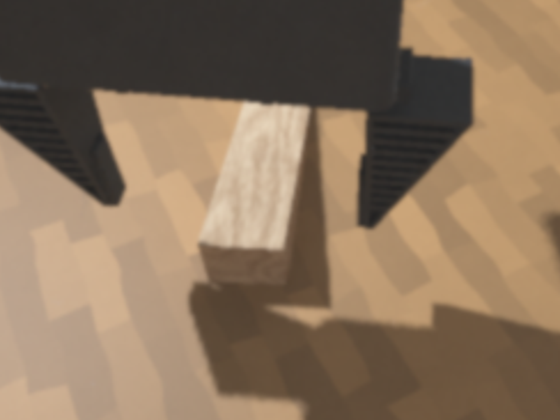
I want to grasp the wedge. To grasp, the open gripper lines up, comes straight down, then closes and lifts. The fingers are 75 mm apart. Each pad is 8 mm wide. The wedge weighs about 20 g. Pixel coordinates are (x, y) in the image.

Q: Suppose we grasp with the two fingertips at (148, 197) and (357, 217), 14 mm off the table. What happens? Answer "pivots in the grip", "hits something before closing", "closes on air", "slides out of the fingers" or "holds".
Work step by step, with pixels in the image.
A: Way in: clear.
The fingers overlap it by 5 mm from their tips.
Width at the pads: 27 mm
Once gripped, the pads press on it head-on.
Weight: about 20 g
Center of mass: (259, 191), 13 mm horizontally from the middle of where it's gripped
The pads can hold that.
Answer: holds
